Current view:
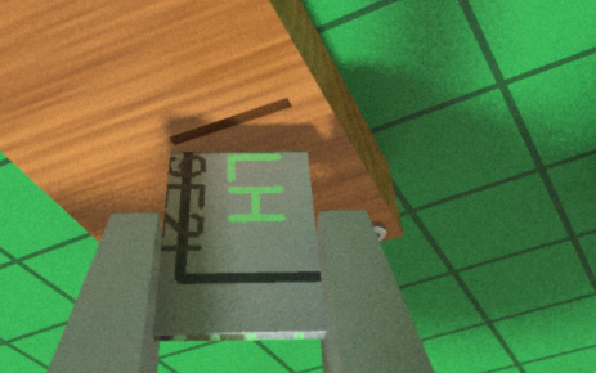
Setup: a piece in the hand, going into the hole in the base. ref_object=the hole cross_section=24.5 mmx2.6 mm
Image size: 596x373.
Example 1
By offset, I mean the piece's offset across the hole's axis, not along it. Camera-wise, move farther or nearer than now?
Farther

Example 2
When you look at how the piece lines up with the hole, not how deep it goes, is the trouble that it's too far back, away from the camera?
No

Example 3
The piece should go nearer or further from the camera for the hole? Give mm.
Further, 0.9 mm.

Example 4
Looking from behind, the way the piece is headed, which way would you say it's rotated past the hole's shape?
Clockwise.

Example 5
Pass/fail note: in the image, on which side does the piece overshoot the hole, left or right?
Right

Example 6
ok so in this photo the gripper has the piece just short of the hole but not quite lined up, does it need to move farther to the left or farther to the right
farther to the left

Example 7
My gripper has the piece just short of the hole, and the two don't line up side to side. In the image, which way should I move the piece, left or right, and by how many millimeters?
Left, 1.7 mm
